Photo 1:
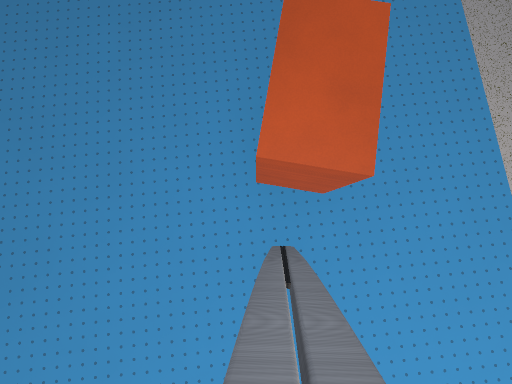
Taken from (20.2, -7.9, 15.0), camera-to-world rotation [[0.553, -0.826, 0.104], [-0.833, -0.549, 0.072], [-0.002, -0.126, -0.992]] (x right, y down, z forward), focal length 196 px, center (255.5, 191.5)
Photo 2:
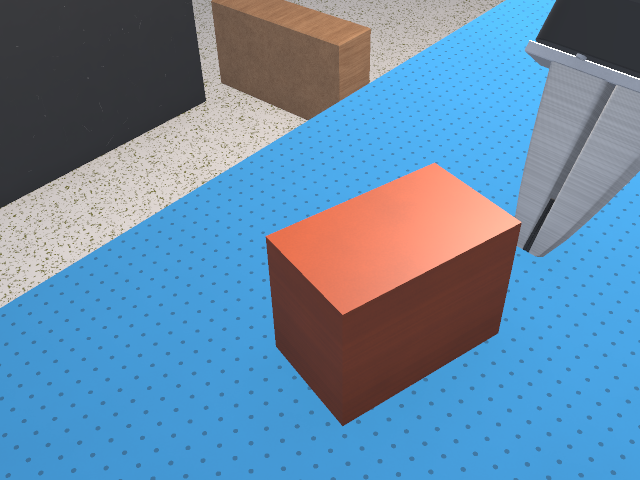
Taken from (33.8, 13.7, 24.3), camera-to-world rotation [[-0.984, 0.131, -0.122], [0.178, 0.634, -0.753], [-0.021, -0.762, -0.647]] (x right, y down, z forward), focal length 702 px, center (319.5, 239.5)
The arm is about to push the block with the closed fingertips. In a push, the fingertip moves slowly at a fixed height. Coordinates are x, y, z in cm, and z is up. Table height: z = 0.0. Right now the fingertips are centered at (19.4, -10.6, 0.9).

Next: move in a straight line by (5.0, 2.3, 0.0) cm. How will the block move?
It slides along with almost no turn.
